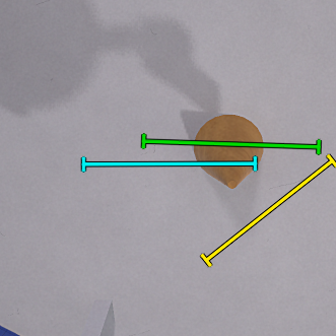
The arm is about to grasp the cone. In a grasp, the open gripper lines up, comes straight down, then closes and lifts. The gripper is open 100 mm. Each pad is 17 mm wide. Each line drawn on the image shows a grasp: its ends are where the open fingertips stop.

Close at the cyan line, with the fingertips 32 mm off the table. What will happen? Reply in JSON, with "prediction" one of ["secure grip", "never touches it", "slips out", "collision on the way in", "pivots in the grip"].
{"prediction": "secure grip"}
